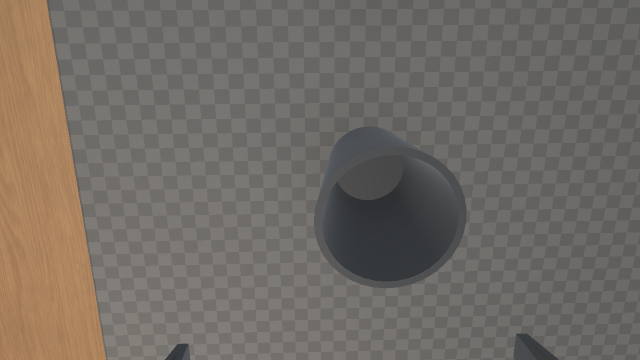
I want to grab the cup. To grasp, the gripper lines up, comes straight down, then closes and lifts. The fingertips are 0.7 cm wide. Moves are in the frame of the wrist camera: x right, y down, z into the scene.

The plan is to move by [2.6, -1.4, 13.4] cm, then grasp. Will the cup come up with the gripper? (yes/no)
yes
